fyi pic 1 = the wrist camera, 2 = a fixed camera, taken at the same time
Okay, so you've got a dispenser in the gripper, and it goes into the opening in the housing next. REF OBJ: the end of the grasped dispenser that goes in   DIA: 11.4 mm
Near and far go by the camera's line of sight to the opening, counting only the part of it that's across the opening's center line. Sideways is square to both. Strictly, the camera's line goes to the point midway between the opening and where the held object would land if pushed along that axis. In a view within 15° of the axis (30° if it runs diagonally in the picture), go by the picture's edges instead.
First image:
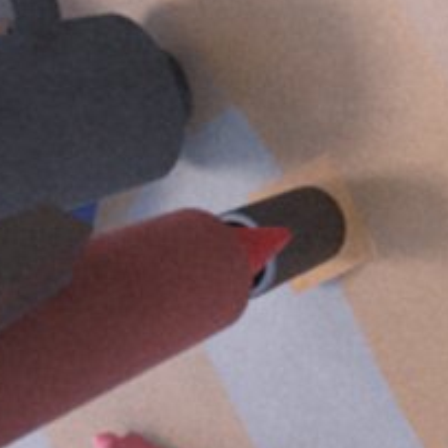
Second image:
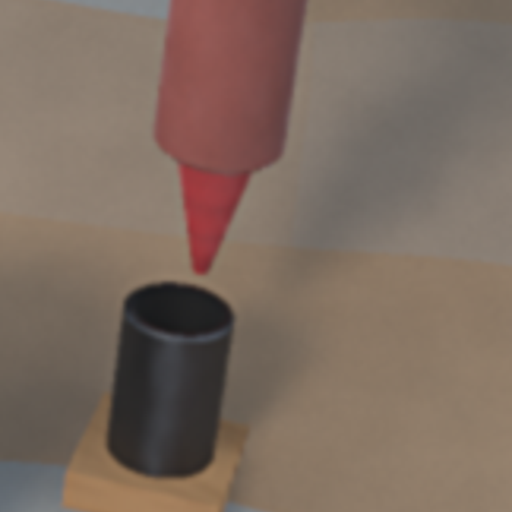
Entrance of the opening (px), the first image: (235, 256)
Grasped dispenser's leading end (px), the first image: (284, 234)
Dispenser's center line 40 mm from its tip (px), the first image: (77, 321)
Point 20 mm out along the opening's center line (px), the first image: (143, 295)
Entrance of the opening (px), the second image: (179, 309)
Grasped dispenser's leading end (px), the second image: (200, 270)
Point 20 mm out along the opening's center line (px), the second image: (197, 175)
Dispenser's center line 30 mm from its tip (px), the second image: (228, 71)
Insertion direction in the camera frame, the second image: [-0.09, 0.89, 0.45]
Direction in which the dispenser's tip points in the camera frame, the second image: [-0.09, 0.89, 0.45]
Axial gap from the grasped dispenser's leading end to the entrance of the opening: 0.02 cm
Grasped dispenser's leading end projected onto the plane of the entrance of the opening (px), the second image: (200, 271)
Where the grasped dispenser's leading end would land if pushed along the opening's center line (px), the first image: (285, 234)

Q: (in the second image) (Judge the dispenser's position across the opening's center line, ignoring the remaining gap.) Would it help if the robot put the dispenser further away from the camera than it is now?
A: No

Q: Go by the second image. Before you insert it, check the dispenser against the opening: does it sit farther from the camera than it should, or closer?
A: Farther

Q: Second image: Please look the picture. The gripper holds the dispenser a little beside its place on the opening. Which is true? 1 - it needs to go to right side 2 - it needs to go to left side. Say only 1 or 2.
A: 2

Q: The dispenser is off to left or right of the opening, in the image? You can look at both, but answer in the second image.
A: Right

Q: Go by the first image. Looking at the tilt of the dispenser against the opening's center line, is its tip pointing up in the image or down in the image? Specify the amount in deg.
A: 0.0 deg
